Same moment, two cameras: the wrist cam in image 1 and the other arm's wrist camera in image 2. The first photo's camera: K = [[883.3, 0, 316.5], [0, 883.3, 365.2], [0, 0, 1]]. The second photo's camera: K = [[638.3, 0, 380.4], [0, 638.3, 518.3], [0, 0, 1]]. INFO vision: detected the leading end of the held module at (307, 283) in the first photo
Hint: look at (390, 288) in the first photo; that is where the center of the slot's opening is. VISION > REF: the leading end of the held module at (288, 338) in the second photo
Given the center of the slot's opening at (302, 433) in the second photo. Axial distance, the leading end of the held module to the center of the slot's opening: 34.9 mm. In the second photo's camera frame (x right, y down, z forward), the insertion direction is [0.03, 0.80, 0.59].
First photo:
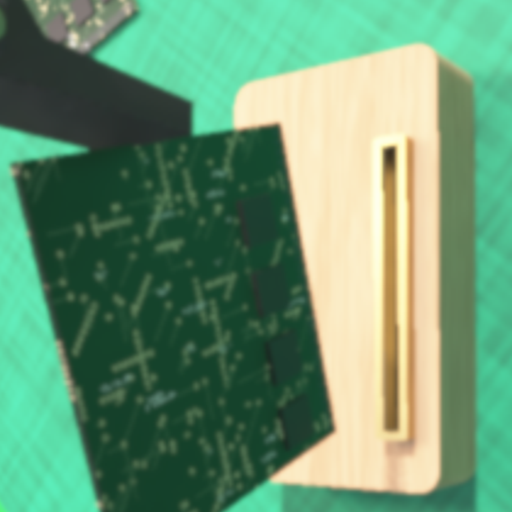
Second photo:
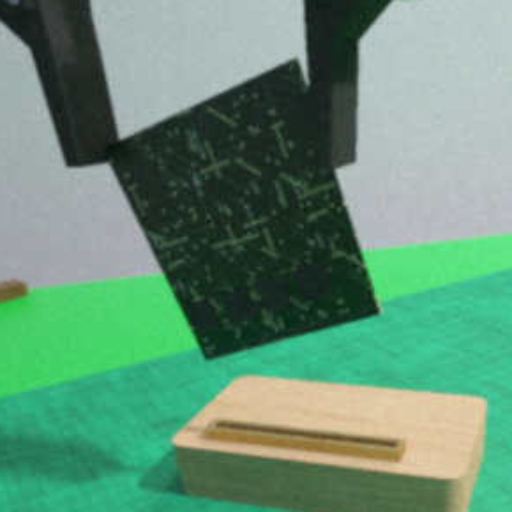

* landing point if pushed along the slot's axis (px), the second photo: (299, 432)
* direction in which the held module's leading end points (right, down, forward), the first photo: [0.53, -0.30, 0.80]
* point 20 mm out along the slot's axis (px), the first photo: (347, 281)
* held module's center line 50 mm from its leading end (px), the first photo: (150, 351)
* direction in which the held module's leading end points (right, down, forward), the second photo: [0.32, 0.81, 0.50]
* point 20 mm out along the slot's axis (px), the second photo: (296, 382)
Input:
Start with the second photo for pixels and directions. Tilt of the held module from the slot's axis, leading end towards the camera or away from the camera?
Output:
towards
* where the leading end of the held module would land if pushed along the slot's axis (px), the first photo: (387, 294)
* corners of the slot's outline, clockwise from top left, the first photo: (382, 147), (396, 145), (398, 430), (384, 430)
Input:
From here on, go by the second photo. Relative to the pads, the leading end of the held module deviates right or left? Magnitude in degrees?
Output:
right, 18°
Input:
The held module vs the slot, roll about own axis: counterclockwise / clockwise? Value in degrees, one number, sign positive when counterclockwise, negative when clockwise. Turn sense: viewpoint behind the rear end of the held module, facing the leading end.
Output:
0
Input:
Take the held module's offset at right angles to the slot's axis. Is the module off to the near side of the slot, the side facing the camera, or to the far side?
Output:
far
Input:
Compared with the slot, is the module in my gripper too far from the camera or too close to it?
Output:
It's too far from the camera.
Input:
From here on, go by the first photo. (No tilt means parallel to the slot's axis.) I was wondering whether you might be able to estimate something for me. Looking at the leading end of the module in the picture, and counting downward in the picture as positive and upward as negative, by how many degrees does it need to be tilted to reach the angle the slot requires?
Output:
+17°
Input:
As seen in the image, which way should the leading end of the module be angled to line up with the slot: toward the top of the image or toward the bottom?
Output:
bottom
